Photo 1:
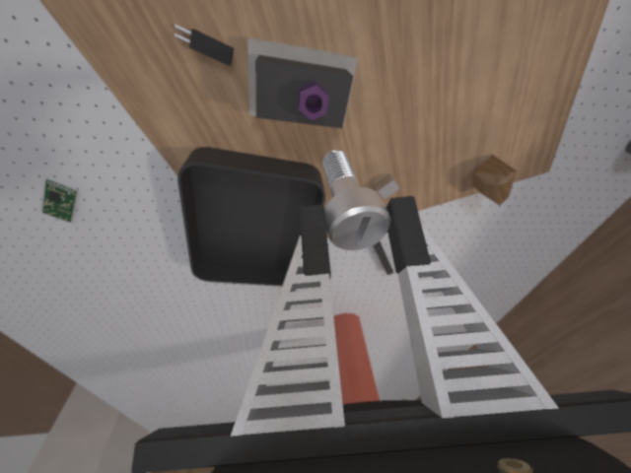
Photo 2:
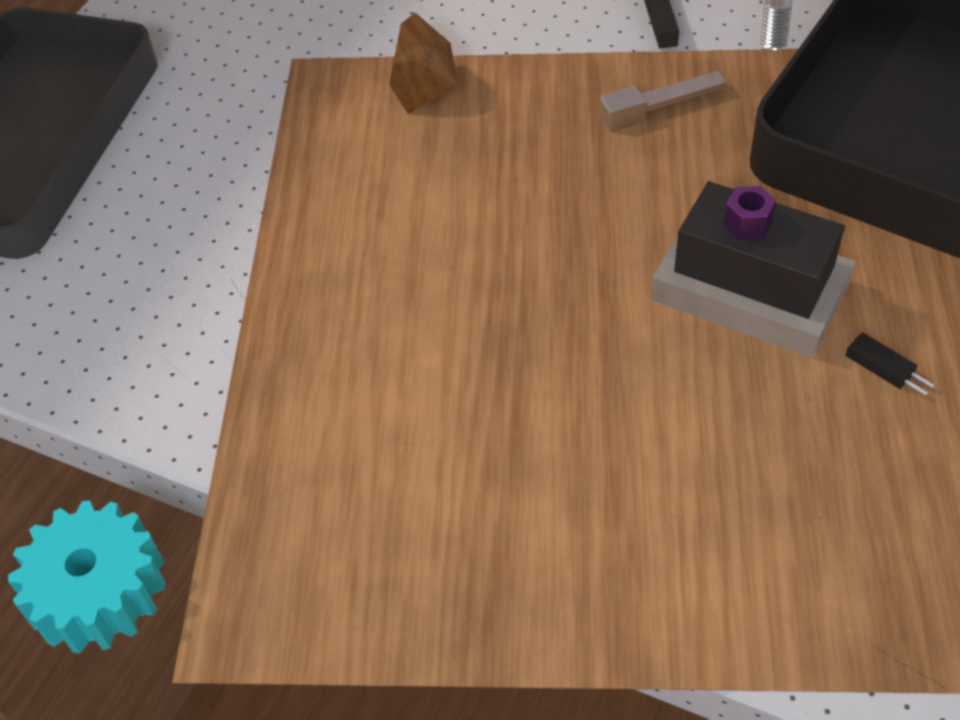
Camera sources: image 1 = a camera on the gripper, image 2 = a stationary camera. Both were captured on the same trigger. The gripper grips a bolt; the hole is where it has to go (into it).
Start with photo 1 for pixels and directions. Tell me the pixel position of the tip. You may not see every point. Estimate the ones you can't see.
(334, 161)

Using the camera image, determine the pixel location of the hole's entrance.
(313, 103)

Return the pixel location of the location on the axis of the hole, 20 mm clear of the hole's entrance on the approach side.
(316, 113)

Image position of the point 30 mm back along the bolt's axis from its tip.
(353, 213)

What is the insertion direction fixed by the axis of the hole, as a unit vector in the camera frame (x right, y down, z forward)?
[-0.09, -0.66, 0.74]

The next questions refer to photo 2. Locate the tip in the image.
(774, 43)

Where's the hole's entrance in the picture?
(751, 201)

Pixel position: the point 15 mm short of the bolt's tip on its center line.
(778, 6)

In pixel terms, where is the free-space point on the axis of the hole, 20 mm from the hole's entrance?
(757, 166)

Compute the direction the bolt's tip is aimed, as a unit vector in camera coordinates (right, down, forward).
[0.07, 0.71, 0.70]

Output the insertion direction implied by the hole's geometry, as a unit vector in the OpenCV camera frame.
[0.06, 0.61, 0.79]

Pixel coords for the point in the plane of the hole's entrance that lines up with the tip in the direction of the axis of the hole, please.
(748, 200)

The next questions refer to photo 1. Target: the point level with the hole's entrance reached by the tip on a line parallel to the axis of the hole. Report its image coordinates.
(315, 103)

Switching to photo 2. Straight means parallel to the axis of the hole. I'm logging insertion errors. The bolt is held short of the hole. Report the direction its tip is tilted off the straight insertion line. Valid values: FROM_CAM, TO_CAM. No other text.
TO_CAM

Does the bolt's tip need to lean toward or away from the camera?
It needs to lean away from the camera.

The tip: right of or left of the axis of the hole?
left

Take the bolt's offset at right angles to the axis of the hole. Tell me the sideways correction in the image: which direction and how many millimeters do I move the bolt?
Right, 1 mm

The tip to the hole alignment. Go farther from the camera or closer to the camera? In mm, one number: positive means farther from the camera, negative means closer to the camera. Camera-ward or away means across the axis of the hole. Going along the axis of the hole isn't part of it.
0
